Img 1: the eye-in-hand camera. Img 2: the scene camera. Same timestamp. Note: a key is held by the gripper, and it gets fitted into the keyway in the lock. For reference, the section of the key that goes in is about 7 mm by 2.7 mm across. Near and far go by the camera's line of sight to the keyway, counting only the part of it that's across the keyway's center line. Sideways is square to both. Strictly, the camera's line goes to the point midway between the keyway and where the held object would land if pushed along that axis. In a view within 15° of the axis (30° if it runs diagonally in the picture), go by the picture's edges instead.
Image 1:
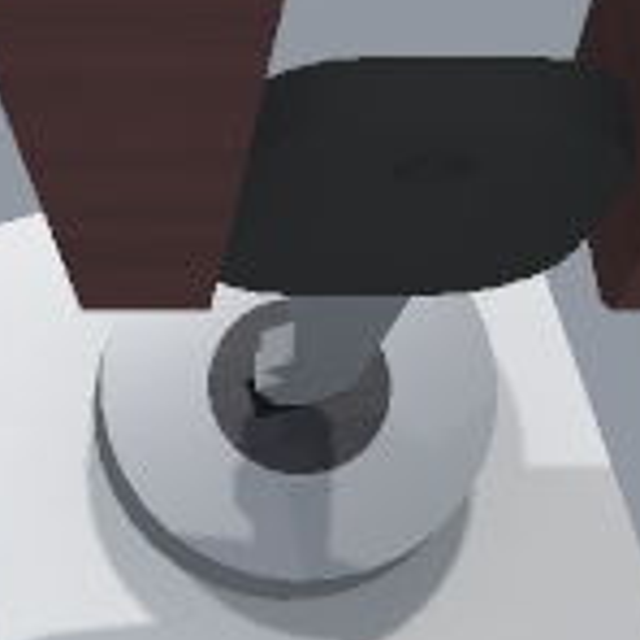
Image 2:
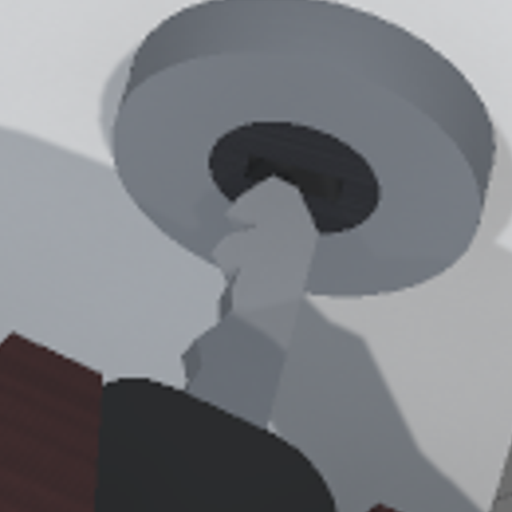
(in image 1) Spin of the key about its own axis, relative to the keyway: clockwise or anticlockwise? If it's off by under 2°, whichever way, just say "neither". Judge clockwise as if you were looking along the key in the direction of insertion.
Clockwise
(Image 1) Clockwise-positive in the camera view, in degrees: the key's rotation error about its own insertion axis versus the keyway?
16.9°
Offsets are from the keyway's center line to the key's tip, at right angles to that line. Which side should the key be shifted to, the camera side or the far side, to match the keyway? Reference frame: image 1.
The far side, 0.8 mm.
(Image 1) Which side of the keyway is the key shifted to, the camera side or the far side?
The camera side, 0.8 mm.
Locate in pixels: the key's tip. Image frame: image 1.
(290, 385)
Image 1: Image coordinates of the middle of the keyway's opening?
(299, 385)
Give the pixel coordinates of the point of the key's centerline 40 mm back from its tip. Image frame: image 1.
(442, 115)
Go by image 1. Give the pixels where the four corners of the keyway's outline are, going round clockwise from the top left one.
(244, 380), (341, 352), (354, 390), (256, 419)
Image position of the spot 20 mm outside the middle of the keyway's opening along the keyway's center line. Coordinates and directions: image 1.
(362, 275)
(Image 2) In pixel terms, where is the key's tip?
(277, 190)
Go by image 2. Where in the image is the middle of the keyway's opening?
(294, 178)
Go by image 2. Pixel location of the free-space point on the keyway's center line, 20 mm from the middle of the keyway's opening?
(234, 395)
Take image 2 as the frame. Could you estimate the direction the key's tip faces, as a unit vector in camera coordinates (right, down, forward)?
[0.27, -0.69, 0.67]
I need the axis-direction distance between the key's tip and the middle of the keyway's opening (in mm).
1.3 mm
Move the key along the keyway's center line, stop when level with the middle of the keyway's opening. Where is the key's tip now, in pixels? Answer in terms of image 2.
(281, 176)
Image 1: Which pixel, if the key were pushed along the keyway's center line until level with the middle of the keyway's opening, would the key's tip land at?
(287, 392)
